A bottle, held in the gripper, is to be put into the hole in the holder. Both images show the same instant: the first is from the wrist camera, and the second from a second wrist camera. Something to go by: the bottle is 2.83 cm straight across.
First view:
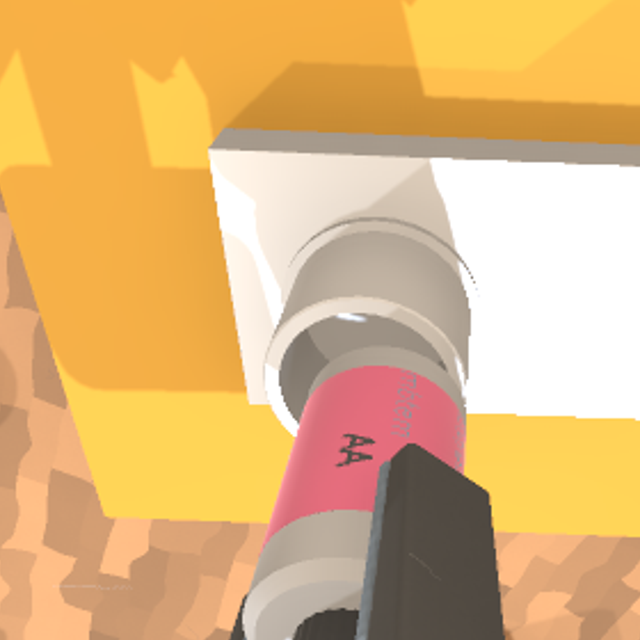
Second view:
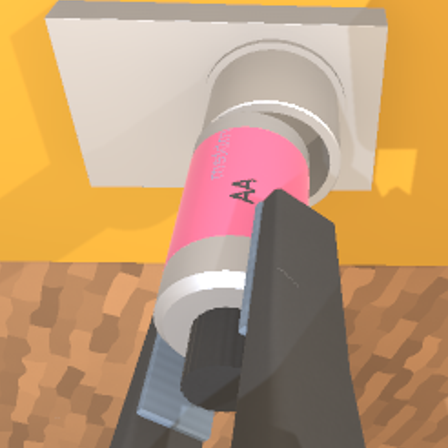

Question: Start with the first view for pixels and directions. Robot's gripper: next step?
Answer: Move the bottle 4.7 mm left and 2.2 mm to the near side. Then guide it straight in.
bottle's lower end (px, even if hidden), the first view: (388, 408)
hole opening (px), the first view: (365, 388)
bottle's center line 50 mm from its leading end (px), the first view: (351, 623)
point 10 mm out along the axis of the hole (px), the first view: (358, 422)
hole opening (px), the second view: (269, 163)
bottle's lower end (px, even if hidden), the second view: (252, 156)
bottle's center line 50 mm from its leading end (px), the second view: (232, 315)
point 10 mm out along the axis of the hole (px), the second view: (267, 188)
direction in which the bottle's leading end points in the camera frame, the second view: [-0.02, -0.65, 0.76]
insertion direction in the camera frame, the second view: [-0.02, -0.65, 0.76]
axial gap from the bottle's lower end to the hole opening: 1.3 mm
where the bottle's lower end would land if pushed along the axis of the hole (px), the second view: (252, 153)
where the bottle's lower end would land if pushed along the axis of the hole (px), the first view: (389, 404)
